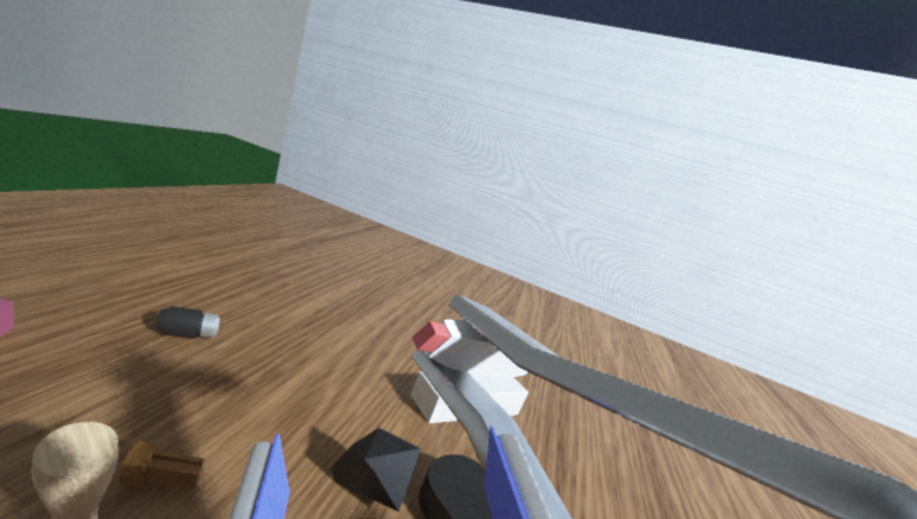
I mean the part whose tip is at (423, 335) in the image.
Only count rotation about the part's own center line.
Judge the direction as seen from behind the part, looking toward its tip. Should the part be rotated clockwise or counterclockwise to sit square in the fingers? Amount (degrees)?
Clockwise, 17°

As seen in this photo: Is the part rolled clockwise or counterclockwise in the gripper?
Clockwise

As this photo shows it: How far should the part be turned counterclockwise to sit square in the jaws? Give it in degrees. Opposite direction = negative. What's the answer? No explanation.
17
